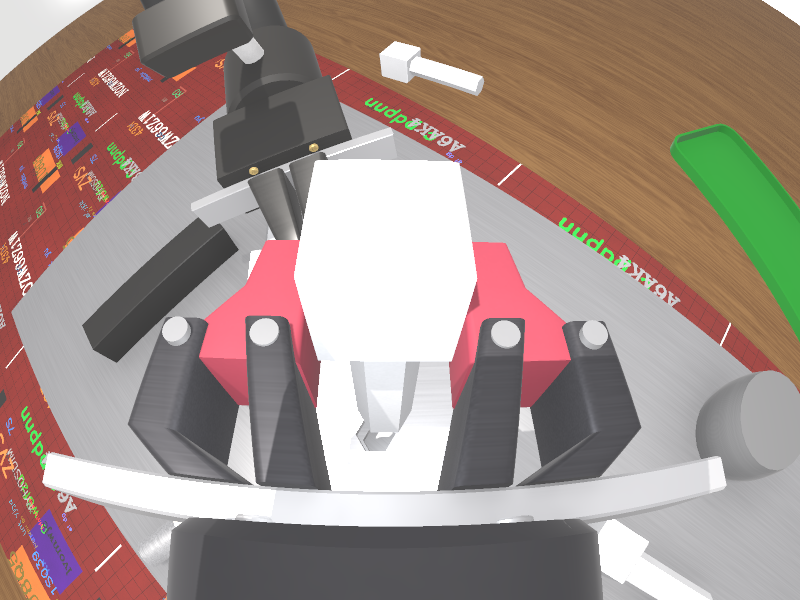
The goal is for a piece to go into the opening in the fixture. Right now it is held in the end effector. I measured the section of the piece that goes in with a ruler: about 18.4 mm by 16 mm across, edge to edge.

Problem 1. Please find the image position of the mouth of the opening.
[375, 434]

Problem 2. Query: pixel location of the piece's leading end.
[384, 410]

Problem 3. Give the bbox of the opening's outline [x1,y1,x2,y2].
[356, 416, 394, 451]

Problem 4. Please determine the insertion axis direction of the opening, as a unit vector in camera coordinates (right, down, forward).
[0.06, 0.43, 0.90]

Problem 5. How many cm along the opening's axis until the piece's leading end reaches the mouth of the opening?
Can't tell exactly when looking along the axis: probably 4.6 to 6.7 cm. A look from the side would help.

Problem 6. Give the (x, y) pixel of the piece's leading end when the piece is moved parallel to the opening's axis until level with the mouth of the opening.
[395, 431]

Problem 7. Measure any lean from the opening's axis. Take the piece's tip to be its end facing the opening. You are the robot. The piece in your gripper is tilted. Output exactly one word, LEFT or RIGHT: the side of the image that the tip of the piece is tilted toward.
LEFT

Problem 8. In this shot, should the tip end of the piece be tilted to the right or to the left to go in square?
It should be tilted to the right.

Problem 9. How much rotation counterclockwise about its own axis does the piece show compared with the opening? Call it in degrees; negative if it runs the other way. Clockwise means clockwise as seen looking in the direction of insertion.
0

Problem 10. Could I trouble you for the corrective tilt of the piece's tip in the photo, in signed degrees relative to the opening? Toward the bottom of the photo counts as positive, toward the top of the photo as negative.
-8°

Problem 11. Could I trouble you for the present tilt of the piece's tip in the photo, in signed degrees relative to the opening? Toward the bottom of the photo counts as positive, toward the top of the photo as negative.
+8°

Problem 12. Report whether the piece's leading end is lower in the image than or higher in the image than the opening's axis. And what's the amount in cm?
higher, 0.1 cm

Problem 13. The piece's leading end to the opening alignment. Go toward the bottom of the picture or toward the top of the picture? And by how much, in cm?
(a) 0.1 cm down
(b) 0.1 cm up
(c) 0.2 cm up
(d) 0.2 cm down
a
